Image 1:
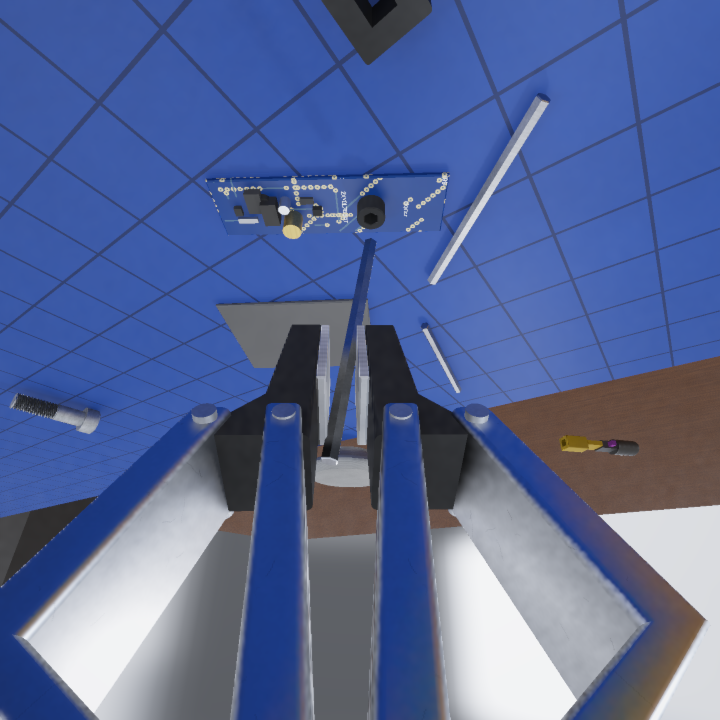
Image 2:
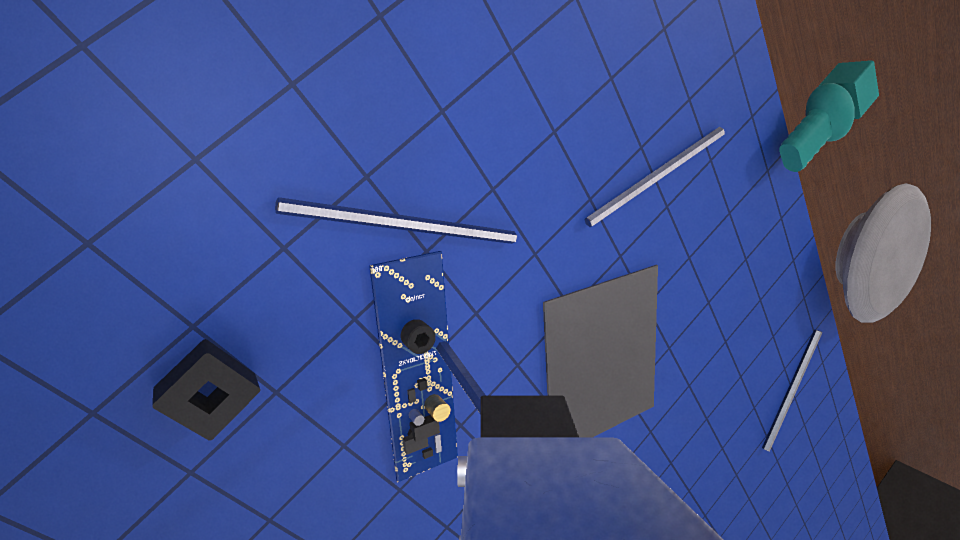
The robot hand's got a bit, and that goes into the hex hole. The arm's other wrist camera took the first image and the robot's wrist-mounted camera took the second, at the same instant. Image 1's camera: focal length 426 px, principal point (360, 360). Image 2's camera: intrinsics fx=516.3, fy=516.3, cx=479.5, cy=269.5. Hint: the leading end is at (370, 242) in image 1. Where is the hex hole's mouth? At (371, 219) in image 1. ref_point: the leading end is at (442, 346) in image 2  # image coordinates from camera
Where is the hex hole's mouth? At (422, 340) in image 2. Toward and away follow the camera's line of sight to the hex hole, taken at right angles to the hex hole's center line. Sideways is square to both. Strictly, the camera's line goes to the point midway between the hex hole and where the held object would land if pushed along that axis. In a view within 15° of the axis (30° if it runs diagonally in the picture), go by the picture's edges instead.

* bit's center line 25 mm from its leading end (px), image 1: (361, 292)
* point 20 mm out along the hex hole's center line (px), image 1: (370, 260)
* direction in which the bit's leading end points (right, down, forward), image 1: [0.14, -0.81, 0.58]
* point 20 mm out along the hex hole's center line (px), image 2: (449, 363)
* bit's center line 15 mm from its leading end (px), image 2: (459, 371)
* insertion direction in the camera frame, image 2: [-0.50, -0.25, 0.83]
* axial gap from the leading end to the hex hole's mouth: 8 mm
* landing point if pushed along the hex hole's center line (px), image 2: (431, 337)
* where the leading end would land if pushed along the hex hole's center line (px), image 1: (370, 226)
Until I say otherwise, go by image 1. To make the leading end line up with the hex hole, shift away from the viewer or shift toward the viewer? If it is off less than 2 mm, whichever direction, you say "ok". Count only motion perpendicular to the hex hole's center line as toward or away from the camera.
toward
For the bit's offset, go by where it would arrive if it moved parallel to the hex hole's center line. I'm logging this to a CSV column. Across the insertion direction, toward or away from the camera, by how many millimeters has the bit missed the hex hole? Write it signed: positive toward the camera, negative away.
-4
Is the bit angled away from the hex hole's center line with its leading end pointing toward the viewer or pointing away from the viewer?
away
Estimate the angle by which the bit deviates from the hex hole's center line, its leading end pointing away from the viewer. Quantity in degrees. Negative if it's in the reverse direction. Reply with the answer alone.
5.9
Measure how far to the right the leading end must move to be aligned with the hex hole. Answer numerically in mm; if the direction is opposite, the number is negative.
0
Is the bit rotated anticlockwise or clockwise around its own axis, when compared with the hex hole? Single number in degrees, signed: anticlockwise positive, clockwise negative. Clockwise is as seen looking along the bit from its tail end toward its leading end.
-6.7
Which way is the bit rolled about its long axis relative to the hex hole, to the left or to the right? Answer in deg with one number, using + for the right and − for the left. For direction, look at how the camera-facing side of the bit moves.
6.7
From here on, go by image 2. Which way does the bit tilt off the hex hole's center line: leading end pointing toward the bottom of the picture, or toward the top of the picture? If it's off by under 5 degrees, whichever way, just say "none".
up
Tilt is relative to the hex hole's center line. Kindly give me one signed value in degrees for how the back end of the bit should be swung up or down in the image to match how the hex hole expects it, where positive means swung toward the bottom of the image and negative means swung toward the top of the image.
-8.9°
